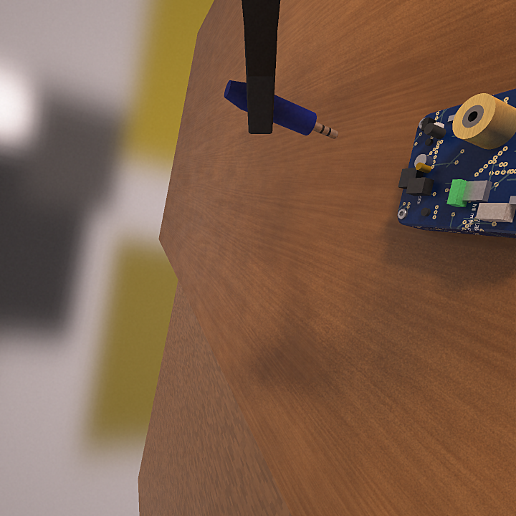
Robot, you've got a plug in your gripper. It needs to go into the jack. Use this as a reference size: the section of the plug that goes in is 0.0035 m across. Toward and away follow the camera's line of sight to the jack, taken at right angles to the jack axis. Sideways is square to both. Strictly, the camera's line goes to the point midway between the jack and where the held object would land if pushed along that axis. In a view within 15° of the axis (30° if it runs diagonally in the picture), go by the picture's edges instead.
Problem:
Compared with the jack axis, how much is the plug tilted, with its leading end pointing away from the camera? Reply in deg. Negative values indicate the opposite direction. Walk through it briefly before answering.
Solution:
Leading end at (336, 135)
50 mm back along its center line: (229, 90)
If it were straight, that would be at (226, 96)
The difference has a component of 0.7 px closer to the camera
At about 0.65 px/mm, that's 0.7 / 0.65 = 1.1 mm
Its back end leans asin(1.1 / 50) = 1° that way, so its leading end points farther from the camera
Answer: 1

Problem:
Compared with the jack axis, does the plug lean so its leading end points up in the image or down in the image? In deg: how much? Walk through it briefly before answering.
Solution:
Leading end at (336, 135)
50 mm back along its center line: (229, 90)
If it were straight, that would be at (226, 96)
The difference has a component of 7.1 px up in the image
At about 2.92 px/mm, that's 7.1 / 2.92 = 2.4 mm
Its back end leans asin(2.4 / 50) = 3° that way, so its leading end points down in the image
Answer: down, 3 degrees

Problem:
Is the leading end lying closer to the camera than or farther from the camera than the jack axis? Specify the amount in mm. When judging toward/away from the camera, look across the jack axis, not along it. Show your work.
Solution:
Leading end at (336, 135), jack at (472, 116)
Gap along the axis ≈ 40.8 mm
Pushed straight in, it lands at (406, 160)
Its miss has a component of 35.2 px farther from the camera
Scale that way ≈ 1.65 px/mm
Offset = 35.2 / 1.65 = 21.3 mm
Answer: farther, 21.3 mm

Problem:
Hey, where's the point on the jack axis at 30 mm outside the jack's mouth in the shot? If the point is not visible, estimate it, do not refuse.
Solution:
(417, 90)

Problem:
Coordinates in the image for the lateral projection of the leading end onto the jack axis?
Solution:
(394, 79)

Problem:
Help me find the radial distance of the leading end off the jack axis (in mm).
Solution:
33.0 mm

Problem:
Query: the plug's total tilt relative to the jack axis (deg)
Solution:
3 degrees
